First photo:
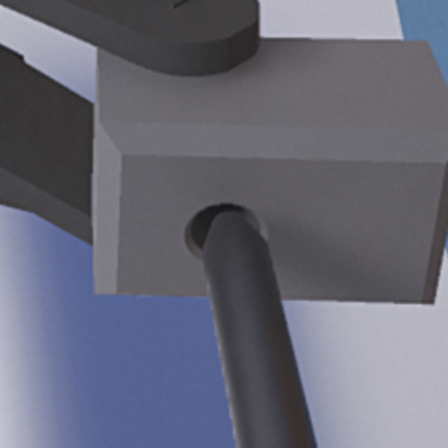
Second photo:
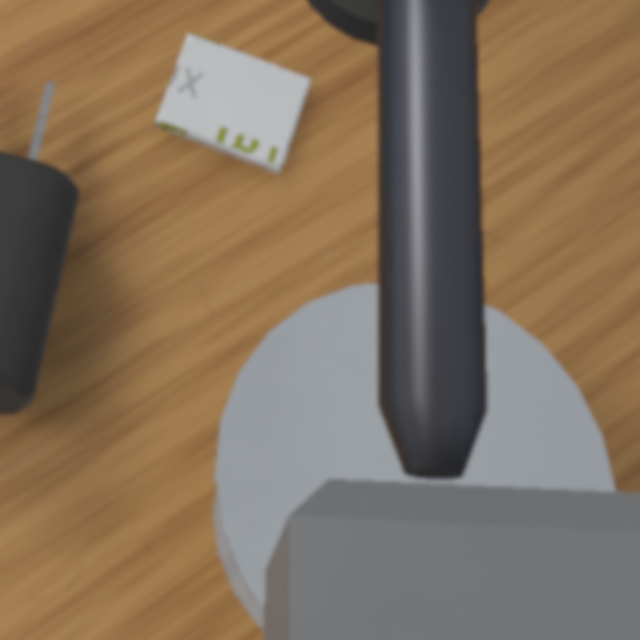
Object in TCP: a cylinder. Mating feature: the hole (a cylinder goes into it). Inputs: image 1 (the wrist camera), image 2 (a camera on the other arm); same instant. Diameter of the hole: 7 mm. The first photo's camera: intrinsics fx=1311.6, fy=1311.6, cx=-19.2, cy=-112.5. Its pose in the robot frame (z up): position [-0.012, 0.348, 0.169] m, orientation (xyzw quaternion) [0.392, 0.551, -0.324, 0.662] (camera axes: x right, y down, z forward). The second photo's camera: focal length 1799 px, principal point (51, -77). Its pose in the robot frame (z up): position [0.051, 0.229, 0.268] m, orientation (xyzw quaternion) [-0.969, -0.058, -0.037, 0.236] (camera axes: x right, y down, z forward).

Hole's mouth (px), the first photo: (226, 235)
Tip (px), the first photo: (229, 224)
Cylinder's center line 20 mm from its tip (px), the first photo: (264, 388)
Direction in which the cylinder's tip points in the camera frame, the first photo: [0.02, -0.47, 0.88]
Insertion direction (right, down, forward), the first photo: [0.06, -0.45, 0.89]
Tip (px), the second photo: (433, 474)
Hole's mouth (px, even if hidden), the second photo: (485, 510)
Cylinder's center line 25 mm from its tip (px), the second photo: (427, 78)
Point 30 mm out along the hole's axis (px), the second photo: (465, 28)
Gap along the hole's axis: 1.9 mm
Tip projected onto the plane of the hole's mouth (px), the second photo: (434, 507)
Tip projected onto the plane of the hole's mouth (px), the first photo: (227, 212)
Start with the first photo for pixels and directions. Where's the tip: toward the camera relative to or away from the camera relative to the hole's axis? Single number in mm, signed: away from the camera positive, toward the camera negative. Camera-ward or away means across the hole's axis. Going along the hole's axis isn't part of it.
-2.9
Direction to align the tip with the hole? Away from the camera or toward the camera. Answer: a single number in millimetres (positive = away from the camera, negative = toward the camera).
2.9
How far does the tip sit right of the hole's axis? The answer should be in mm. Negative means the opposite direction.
0.5
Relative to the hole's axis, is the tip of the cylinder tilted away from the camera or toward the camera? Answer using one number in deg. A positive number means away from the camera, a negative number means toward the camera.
-2
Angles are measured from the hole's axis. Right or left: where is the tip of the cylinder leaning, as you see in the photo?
left
